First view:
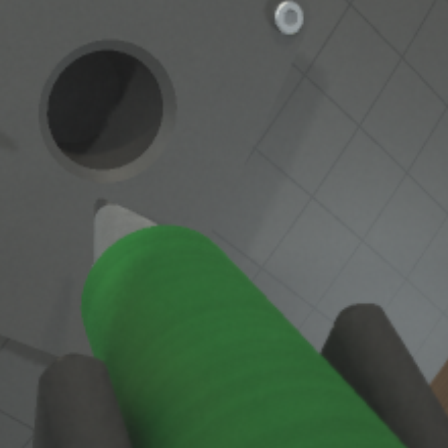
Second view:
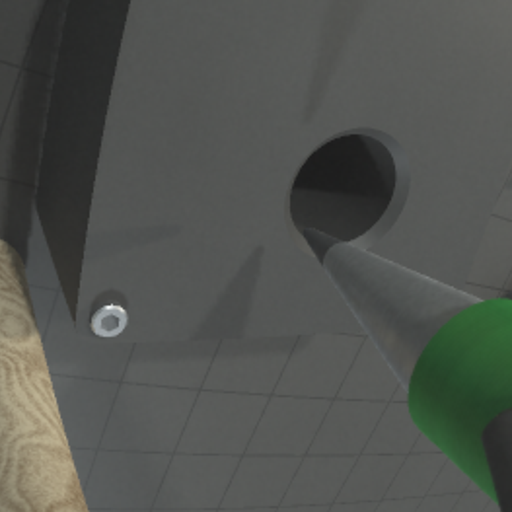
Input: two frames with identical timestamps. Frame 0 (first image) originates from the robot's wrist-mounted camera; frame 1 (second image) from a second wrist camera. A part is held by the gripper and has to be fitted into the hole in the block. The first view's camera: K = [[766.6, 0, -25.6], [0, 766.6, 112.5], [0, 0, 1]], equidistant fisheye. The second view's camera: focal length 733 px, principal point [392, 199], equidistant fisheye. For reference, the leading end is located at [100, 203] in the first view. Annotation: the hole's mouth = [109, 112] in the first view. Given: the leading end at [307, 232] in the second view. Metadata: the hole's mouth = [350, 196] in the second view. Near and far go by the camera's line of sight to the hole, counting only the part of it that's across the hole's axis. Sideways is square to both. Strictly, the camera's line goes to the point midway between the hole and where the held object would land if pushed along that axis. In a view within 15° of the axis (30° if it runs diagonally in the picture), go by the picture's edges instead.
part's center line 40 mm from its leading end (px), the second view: [456, 355]
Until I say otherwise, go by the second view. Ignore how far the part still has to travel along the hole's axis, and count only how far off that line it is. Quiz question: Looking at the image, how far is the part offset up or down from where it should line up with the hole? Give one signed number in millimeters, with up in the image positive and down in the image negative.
-9 mm
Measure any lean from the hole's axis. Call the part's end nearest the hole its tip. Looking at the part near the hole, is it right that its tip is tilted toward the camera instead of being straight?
No
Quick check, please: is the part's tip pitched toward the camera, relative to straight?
No
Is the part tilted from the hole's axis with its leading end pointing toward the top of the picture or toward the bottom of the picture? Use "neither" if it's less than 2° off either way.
down
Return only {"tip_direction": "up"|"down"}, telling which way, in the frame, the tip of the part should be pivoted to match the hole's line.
{"tip_direction": "up"}
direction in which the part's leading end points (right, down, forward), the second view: [-0.52, -0.32, 0.79]
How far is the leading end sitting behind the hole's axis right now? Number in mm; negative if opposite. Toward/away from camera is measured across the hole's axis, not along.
-11
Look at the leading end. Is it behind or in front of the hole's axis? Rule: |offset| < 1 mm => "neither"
in front
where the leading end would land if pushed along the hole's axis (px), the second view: [277, 202]
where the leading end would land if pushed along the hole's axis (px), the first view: [83, 187]
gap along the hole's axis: 11 mm
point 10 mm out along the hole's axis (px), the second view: [379, 220]
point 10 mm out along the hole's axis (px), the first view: [126, 120]
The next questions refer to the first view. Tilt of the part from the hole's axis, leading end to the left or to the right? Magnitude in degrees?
right, 6°
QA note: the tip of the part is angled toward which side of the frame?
Right
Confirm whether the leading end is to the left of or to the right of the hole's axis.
left
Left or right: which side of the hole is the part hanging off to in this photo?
left
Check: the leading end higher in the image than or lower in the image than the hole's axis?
lower
